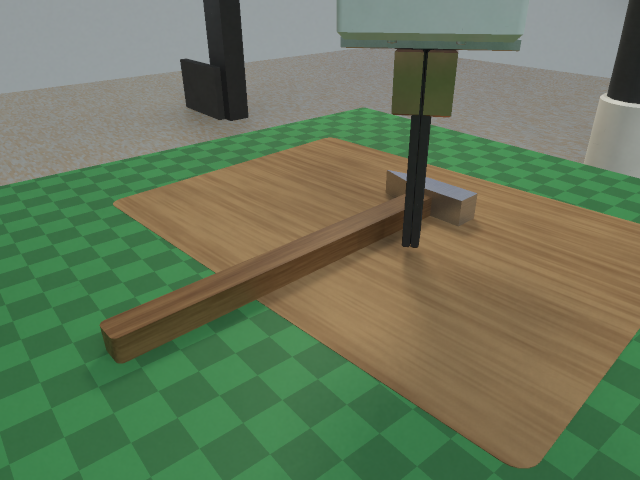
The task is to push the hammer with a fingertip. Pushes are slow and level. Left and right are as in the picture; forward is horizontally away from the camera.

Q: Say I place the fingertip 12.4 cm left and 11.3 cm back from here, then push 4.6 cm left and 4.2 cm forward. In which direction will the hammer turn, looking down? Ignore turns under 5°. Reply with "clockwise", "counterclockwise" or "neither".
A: clockwise
